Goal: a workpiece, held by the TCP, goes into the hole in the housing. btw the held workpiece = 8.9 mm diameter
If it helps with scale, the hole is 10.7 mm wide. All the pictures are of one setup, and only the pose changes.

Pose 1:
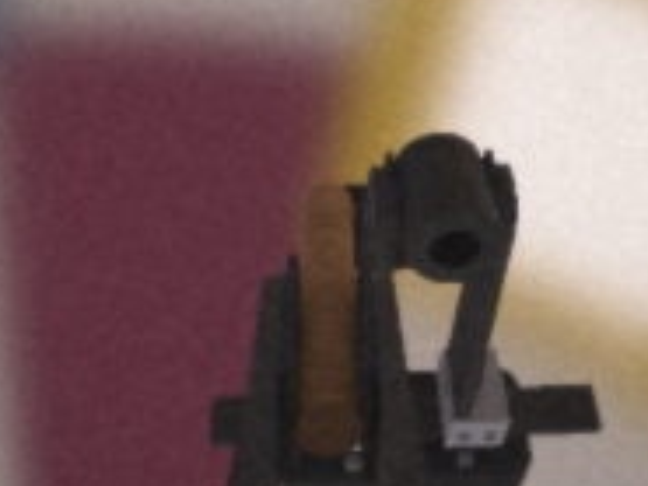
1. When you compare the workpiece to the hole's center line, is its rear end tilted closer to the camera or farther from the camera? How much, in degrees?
closer, 14 degrees
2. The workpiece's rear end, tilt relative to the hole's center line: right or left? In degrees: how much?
0 degrees
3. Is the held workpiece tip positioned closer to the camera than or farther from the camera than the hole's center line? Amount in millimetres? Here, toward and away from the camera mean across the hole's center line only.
closer, 18.4 mm
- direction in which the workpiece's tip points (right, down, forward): [-0.01, -0.37, 0.93]
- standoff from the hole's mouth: 1.2 mm

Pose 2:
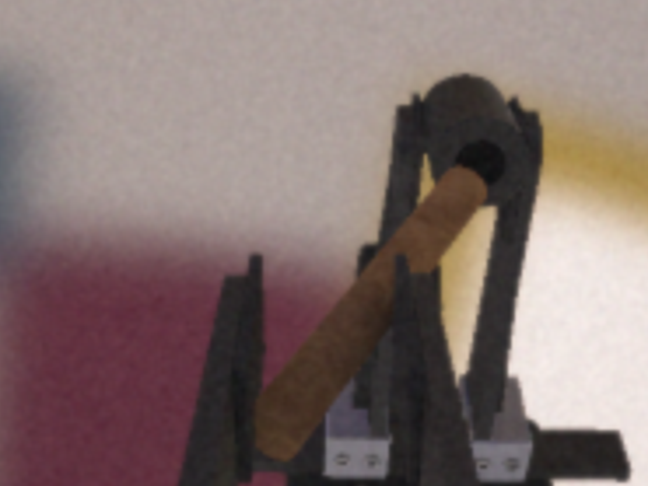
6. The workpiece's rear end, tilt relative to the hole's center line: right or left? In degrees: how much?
left, 33 degrees
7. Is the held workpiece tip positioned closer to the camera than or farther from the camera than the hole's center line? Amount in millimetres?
closer, 5.1 mm
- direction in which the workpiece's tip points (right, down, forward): [0.51, -0.47, 0.72]
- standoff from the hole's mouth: 17.3 mm

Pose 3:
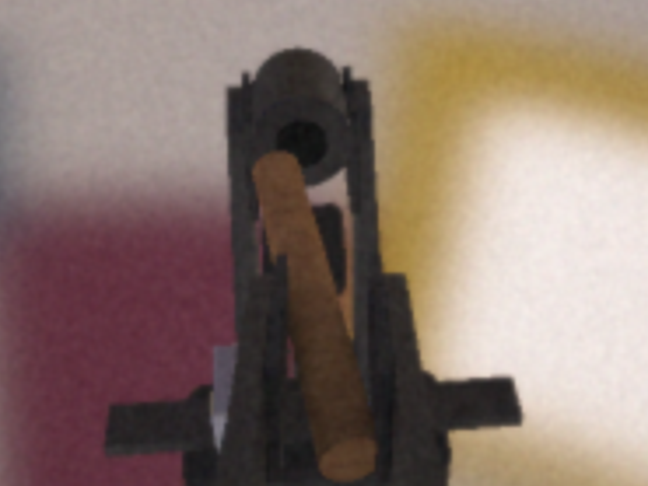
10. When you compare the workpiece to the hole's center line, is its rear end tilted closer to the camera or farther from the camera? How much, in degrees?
farther, 9 degrees
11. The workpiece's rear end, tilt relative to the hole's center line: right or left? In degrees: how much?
right, 8 degrees
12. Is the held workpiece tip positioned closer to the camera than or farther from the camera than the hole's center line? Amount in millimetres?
closer, 0.3 mm
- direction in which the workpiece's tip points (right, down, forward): [-0.21, -0.55, 0.81]
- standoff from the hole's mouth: 11.0 mm

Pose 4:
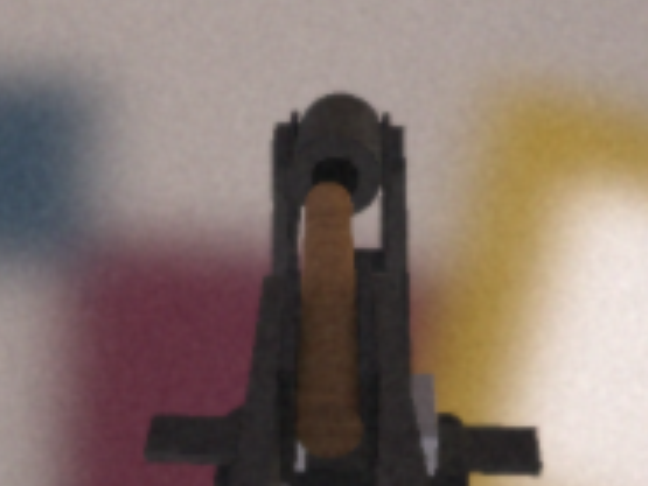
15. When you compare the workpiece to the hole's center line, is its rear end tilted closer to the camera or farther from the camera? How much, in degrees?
0 degrees
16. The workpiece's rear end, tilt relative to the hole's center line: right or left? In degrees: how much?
right, 3 degrees
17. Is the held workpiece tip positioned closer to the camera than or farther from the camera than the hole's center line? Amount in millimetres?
closer, 6.6 mm
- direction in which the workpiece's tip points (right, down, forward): [-0.01, -0.37, 0.93]
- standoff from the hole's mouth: 25.0 mm

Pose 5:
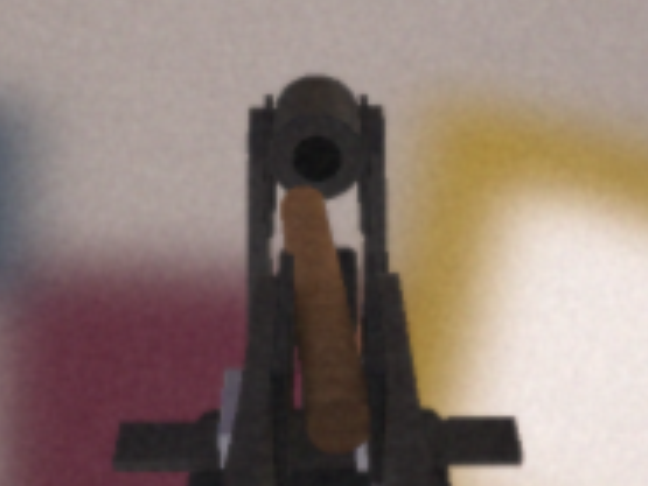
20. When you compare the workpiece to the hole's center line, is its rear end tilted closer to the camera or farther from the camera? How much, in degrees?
0 degrees
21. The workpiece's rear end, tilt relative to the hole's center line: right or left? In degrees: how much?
right, 5 degrees
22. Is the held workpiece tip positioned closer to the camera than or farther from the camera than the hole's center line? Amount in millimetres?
farther, 1.2 mm
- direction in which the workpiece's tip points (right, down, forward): [-0.12, -0.35, 0.93]
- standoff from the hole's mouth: 20.7 mm

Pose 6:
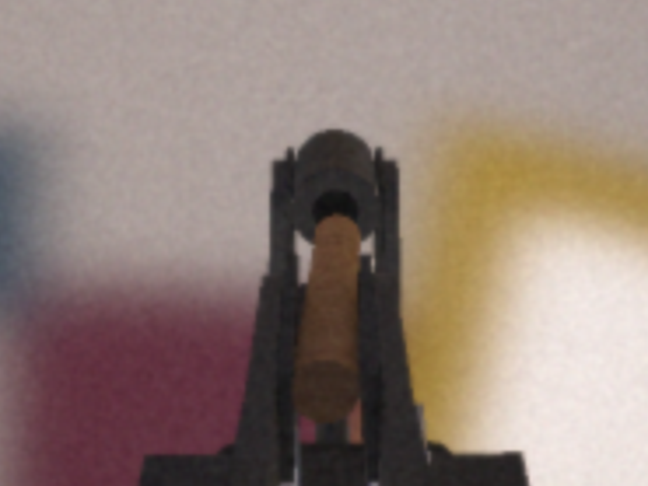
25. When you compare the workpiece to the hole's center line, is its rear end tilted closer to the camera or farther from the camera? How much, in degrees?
closer, 9 degrees
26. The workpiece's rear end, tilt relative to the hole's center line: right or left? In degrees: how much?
left, 2 degrees
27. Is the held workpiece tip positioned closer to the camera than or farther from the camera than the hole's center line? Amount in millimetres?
closer, 8.6 mm
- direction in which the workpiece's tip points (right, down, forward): [0.02, -0.18, 0.98]
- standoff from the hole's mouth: 30.2 mm
